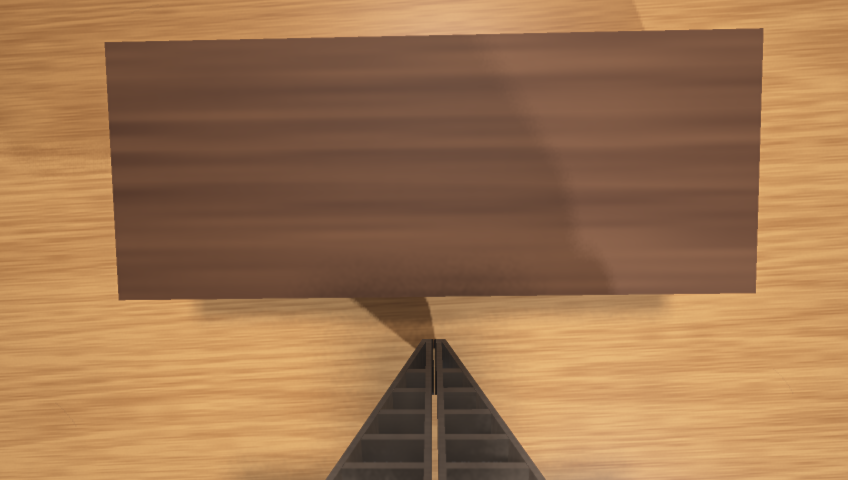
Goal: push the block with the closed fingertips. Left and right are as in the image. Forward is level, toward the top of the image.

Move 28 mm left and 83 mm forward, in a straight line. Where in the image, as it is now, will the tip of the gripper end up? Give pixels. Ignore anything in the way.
(345, 95)

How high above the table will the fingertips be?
5 mm

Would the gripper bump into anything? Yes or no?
Yes

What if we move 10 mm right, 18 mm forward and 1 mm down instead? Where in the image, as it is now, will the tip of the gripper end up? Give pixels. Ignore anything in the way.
(464, 298)

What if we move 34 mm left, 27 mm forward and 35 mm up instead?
(300, 287)
